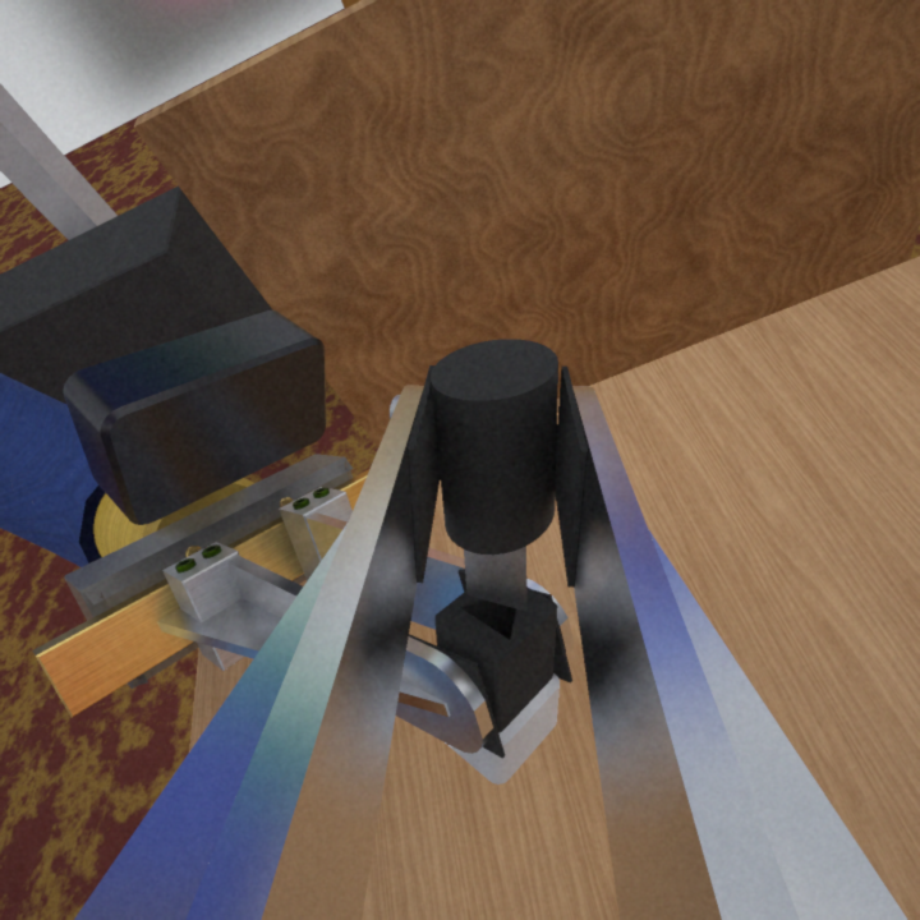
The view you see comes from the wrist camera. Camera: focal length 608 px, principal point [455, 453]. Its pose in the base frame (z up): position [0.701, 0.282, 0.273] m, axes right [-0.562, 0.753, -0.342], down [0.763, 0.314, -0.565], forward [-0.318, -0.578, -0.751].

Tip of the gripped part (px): [503, 591]
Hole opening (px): [496, 611]
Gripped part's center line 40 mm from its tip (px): [496, 406]
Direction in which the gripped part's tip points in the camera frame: [0.07, 0.85, 0.52]
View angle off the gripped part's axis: 45.8°
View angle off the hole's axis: 44.4°
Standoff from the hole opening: 0.0029 m
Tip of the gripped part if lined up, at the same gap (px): [496, 600]
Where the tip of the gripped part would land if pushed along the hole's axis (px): [503, 602]
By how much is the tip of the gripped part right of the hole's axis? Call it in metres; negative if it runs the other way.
0.0013
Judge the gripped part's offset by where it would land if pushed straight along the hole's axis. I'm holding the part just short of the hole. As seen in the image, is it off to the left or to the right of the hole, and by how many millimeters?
To the right, 1.3 mm
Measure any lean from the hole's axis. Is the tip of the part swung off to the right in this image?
Yes.
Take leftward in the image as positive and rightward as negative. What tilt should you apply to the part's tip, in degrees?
1.6°
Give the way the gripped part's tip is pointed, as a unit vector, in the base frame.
[0.45, 0.02, -0.89]
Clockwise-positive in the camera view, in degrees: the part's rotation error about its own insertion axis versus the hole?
-18.4°
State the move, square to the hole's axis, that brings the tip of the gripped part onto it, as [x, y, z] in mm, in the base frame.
[2.4, 0.4, 1.3]
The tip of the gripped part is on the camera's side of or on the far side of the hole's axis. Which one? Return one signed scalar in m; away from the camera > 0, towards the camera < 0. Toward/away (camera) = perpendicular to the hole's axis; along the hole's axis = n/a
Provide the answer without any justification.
0.0024
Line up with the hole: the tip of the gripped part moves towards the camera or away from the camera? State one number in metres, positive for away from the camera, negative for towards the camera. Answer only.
-0.0024
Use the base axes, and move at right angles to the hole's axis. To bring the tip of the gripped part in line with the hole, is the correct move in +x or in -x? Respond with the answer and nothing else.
+x
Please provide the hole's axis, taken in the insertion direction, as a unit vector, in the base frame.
[0.47, 0.00, -0.88]
